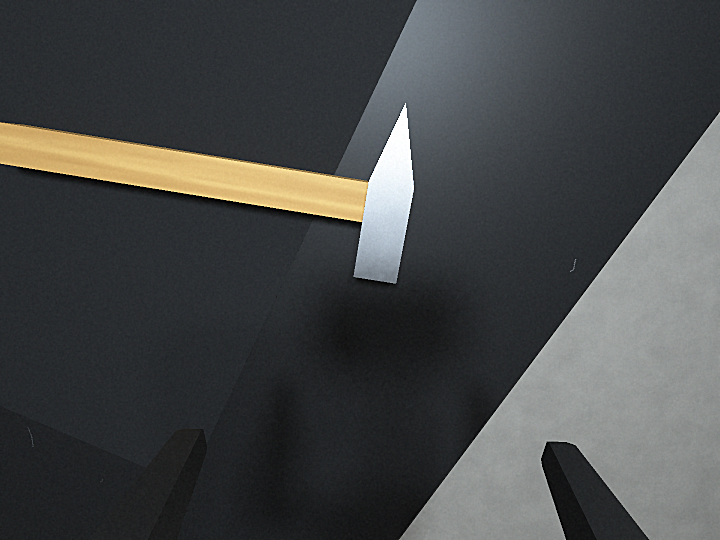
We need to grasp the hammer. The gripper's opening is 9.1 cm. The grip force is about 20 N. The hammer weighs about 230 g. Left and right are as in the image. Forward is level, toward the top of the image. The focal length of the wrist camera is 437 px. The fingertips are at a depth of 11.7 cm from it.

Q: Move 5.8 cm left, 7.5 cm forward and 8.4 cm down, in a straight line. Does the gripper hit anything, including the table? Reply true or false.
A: false
